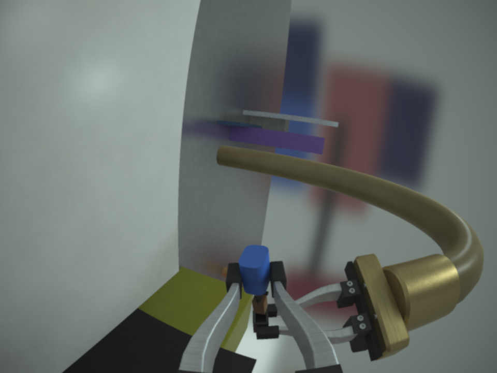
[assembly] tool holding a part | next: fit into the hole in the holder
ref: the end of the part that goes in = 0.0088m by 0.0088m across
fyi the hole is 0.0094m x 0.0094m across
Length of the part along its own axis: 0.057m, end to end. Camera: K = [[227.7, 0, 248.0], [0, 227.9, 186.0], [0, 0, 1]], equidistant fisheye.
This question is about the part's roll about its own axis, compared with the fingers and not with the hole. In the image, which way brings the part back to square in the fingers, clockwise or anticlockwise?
anticlockwise
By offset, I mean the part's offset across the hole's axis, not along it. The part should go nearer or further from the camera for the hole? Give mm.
Further, 2.5 mm.
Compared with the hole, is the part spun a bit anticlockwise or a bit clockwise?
clockwise
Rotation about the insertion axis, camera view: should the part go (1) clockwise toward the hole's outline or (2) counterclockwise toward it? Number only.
2
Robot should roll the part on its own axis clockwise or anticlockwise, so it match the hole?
anticlockwise
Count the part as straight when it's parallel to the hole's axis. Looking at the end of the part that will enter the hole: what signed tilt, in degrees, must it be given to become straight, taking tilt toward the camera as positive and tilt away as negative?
-11°
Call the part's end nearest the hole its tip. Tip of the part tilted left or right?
Right
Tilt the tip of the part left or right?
Left
